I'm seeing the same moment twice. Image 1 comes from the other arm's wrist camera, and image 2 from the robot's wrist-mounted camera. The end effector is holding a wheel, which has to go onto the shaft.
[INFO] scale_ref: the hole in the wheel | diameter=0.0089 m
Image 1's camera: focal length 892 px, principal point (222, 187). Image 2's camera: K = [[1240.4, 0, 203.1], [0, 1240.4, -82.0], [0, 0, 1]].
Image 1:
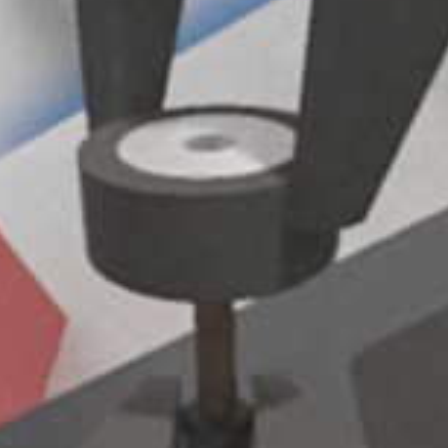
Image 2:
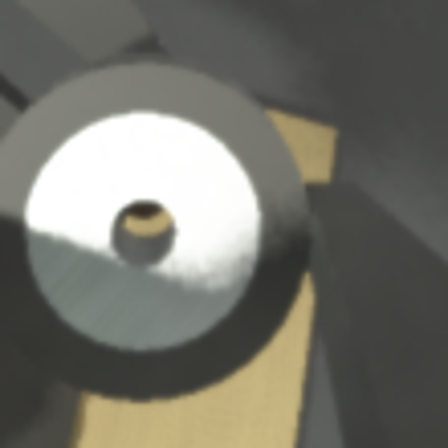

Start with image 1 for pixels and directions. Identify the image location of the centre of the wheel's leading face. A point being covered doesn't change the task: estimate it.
(213, 243)
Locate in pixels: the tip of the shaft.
(212, 251)
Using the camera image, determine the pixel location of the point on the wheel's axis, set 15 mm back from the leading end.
(209, 160)
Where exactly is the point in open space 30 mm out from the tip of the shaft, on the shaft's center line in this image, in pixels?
(206, 79)
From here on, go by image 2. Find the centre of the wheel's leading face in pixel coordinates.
(146, 203)
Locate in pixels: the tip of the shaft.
(143, 197)
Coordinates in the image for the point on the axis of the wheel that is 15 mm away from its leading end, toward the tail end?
(143, 227)
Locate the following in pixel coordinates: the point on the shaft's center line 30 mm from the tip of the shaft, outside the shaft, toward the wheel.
(137, 250)
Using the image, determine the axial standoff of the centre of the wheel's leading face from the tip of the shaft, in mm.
1.2 mm
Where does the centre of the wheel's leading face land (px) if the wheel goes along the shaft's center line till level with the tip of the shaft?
(146, 201)
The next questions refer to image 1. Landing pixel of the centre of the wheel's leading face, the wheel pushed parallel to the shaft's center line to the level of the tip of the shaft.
(213, 249)
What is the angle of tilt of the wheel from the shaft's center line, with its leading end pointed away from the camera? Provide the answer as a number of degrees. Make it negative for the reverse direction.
0
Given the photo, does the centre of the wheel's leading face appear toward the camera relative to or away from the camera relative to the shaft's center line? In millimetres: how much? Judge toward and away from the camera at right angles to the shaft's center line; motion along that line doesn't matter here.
Away, 0.8 mm
